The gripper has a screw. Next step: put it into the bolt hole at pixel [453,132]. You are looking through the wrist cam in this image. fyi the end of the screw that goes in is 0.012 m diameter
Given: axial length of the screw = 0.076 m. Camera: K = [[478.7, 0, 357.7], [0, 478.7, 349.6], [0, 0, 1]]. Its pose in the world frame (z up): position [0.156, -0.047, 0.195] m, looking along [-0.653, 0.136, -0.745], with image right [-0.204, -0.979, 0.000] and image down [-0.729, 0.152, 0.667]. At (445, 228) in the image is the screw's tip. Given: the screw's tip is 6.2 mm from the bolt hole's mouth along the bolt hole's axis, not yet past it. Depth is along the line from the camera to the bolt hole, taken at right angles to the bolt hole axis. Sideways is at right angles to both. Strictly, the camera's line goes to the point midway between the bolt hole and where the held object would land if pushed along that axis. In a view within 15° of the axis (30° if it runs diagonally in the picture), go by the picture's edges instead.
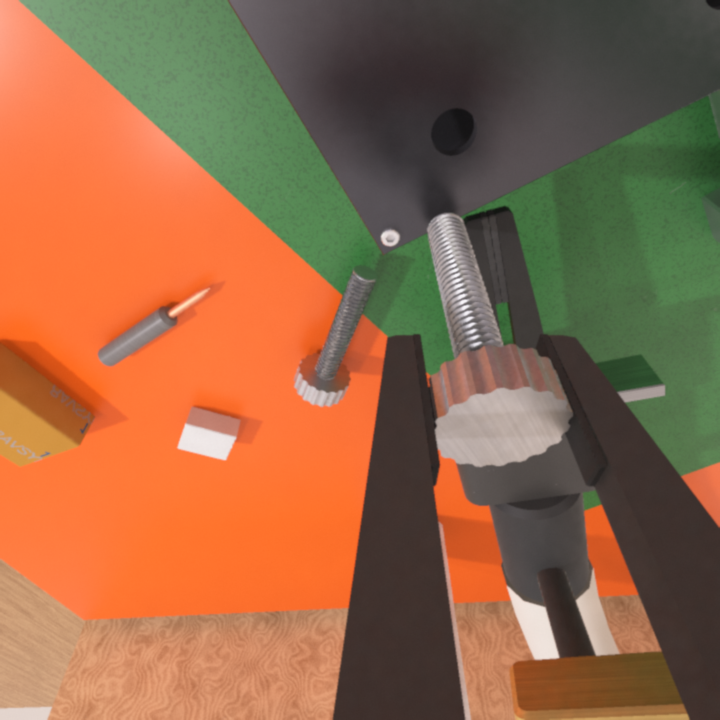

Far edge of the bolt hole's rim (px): (460, 153)
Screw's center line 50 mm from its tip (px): (475, 340)
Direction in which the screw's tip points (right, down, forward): [-0.02, -0.72, 0.69]
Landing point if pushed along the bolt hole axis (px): (442, 219)
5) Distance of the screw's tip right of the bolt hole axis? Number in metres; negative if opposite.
-0.0114
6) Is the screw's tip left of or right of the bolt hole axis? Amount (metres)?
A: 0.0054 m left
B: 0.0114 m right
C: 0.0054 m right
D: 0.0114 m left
D
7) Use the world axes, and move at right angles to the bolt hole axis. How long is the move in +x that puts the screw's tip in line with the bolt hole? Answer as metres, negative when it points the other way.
0.0264
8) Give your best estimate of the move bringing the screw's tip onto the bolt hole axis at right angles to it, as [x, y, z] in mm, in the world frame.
[26.4, -5.5, 0.0]
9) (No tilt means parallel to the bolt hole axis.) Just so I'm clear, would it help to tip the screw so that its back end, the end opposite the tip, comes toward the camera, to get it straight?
Yes
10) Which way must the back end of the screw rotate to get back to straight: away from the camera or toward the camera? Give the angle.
Toward the camera, 5°
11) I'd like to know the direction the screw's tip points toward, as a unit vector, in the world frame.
[0.08, 0.01, -1.00]
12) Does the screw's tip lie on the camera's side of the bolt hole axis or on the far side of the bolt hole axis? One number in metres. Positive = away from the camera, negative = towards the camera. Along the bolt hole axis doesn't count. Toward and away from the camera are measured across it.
0.0244
